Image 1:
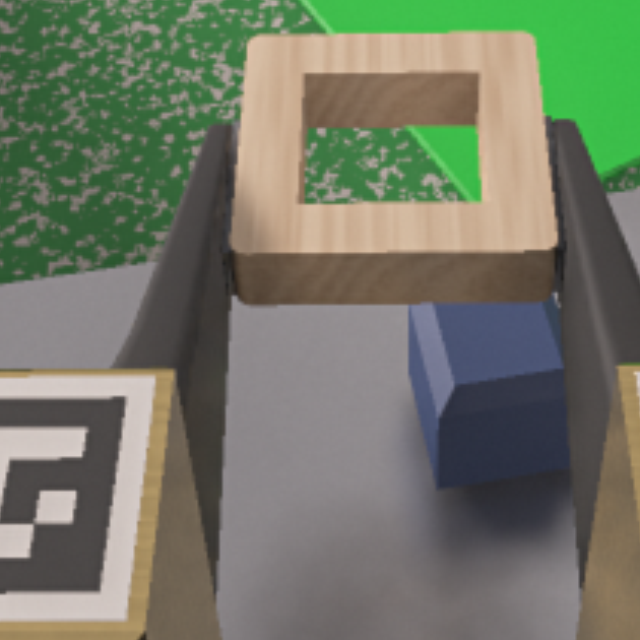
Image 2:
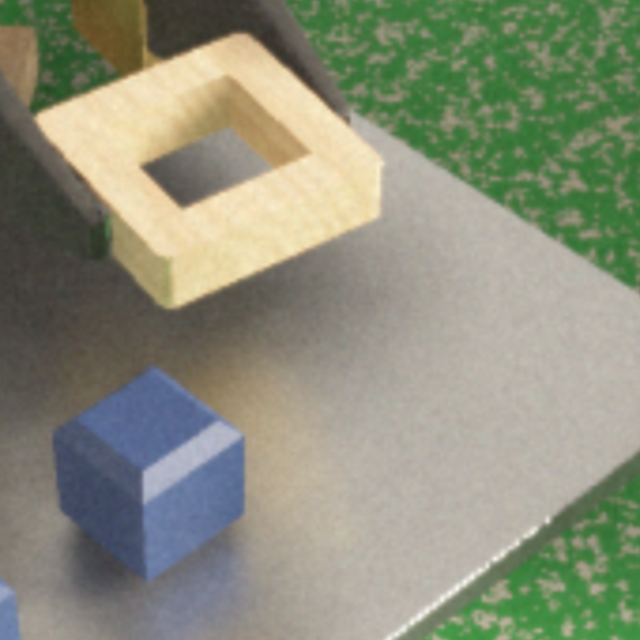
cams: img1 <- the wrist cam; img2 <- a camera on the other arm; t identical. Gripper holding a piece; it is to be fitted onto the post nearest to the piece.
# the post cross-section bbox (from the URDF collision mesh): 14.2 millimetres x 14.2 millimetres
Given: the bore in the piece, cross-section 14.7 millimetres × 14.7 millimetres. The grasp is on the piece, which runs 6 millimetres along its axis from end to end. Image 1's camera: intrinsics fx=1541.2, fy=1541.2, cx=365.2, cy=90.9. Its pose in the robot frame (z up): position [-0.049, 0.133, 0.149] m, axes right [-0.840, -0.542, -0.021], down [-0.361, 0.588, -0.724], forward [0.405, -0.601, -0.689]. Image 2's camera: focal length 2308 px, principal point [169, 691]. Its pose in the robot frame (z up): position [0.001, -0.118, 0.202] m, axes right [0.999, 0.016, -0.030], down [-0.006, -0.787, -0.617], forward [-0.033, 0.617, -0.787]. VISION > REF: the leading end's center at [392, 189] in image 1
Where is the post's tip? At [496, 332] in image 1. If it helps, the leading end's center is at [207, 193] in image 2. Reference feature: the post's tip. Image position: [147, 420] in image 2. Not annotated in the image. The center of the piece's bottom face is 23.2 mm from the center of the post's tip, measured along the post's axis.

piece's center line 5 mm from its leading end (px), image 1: [392, 147]
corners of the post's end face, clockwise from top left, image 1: [431, 298], [535, 282], [563, 367], [454, 385]
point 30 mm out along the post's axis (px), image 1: [509, 105]
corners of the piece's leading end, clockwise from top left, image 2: [34, 171], [244, 84], [383, 216], [165, 313]
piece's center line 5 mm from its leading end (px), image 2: [206, 152]
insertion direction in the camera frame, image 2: [0.03, 0.62, 0.79]
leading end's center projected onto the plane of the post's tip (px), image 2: [210, 367]
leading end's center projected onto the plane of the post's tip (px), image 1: [395, 358]
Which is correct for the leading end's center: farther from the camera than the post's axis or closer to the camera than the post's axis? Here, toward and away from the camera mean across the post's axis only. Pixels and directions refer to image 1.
closer
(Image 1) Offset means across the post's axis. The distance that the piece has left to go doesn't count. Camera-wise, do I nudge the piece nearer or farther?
farther
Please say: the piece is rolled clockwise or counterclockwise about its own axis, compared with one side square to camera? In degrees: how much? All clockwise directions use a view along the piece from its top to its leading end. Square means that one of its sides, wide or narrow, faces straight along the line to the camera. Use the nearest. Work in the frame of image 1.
0 degrees
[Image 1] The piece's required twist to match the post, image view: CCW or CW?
CCW
